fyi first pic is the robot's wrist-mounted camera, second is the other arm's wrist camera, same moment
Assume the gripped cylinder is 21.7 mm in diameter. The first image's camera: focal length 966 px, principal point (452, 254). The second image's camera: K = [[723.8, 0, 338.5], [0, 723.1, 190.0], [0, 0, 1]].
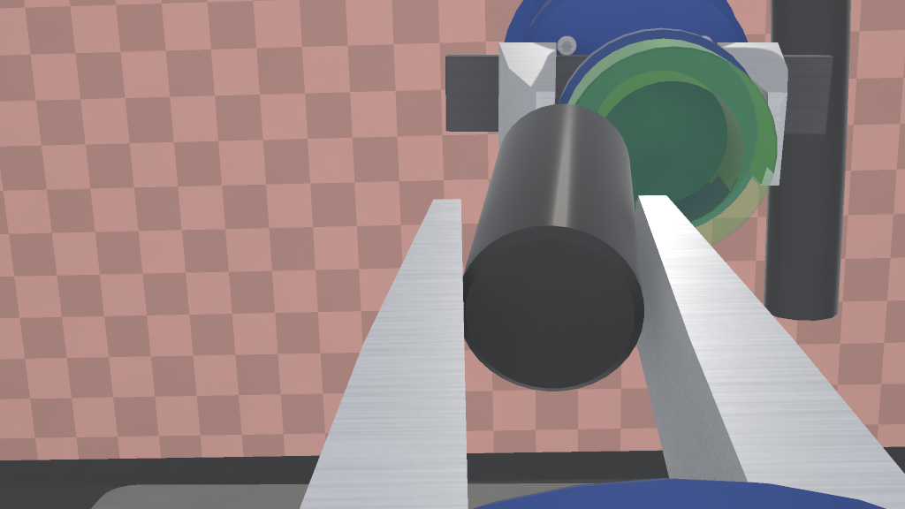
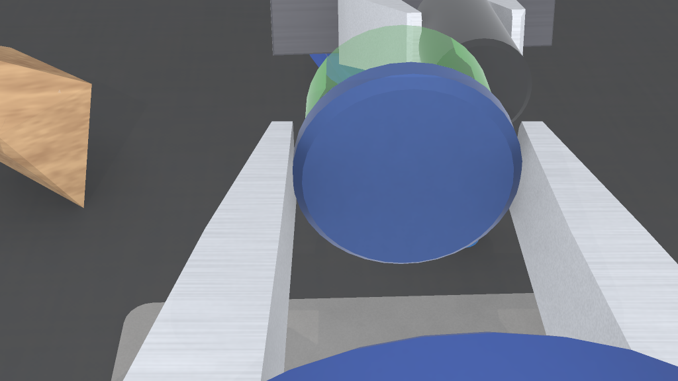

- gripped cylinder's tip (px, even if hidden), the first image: (562, 166)
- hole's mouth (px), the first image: (668, 154)
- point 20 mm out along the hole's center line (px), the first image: (682, 180)
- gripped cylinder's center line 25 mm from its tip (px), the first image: (557, 223)
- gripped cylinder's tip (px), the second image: (480, 90)
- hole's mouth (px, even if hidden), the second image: (397, 110)
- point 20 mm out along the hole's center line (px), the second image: (391, 66)
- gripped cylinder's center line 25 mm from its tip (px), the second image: (465, 54)
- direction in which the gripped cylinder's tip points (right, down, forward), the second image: [-0.03, 0.47, -0.88]
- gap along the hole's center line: 9.2 mm
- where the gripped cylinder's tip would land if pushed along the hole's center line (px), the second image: (488, 112)
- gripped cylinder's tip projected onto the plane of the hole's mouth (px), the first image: (562, 155)

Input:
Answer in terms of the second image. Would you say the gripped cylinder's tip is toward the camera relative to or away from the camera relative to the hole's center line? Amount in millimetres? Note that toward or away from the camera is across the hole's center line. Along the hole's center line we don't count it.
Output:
5.3 mm away

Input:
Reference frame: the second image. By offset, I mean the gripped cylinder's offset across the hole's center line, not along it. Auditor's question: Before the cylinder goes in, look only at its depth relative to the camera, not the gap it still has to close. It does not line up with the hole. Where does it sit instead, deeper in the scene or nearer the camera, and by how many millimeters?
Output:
Deeper in the scene, 5.3 mm

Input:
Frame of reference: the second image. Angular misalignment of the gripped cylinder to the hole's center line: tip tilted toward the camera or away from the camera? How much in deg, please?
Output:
8 degrees toward

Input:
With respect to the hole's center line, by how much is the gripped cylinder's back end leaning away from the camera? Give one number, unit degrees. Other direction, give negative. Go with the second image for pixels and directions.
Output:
8
